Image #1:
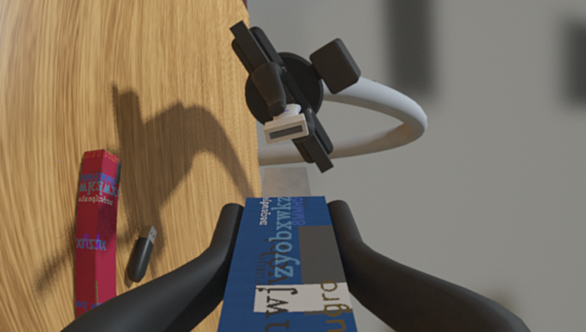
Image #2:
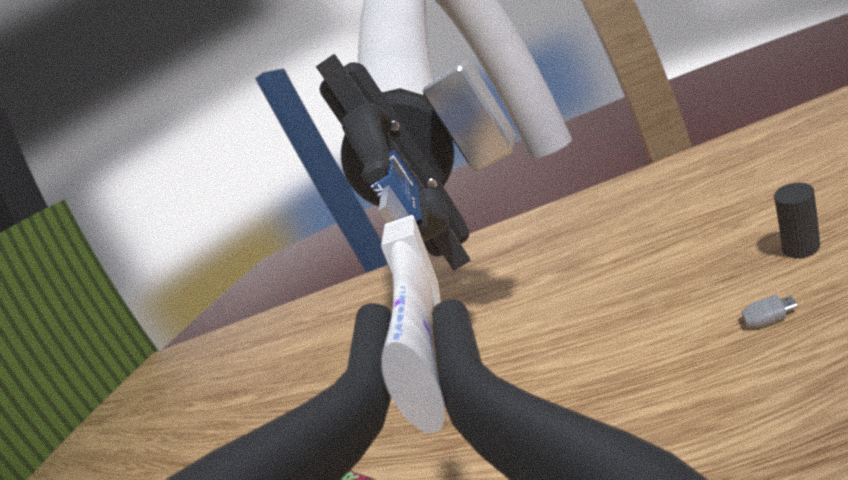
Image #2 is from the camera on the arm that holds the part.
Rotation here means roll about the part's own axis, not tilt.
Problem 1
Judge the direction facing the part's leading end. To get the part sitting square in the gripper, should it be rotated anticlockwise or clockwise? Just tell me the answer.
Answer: anticlockwise

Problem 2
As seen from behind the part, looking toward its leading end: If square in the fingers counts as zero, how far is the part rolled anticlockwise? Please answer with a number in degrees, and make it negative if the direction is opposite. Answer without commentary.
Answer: 17

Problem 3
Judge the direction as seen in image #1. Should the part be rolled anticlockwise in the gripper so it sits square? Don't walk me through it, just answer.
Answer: yes
